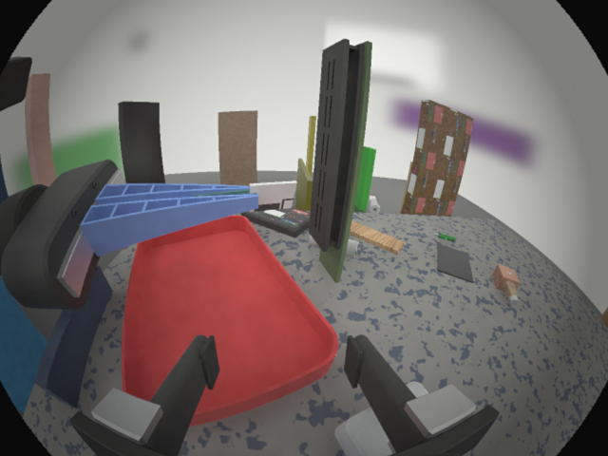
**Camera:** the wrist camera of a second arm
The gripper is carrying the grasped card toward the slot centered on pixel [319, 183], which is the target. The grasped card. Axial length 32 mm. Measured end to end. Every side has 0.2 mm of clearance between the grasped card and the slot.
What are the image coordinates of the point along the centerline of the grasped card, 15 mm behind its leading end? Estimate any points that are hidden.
(273, 196)
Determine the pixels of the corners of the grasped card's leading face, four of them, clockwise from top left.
(296, 180), (297, 182), (291, 208), (290, 206)
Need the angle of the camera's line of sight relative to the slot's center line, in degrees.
65
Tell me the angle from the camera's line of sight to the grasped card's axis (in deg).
71
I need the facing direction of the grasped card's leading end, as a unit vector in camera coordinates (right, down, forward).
[0.93, -0.12, 0.35]
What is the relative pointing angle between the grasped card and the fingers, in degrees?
0
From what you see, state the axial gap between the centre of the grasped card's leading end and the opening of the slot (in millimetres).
27
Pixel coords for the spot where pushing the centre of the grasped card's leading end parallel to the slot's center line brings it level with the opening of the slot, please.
(327, 193)
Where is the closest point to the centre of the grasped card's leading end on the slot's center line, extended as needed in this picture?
(287, 185)
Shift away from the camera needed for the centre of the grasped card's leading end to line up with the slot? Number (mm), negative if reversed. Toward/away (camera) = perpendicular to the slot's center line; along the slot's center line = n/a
14
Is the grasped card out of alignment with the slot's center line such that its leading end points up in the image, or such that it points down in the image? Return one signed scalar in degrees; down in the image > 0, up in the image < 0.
0
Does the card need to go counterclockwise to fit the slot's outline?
Yes
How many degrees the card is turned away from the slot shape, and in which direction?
22° clockwise
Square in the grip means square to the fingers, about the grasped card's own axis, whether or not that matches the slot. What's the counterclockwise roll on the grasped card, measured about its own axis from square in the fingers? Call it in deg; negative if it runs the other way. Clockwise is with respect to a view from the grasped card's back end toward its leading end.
-9
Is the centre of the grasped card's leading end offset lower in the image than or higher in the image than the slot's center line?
lower
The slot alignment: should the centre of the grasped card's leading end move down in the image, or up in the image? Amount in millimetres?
8 mm up
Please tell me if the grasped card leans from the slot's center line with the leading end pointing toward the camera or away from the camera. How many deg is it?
1 degree away
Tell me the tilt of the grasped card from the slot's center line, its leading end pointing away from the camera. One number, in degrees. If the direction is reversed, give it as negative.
1
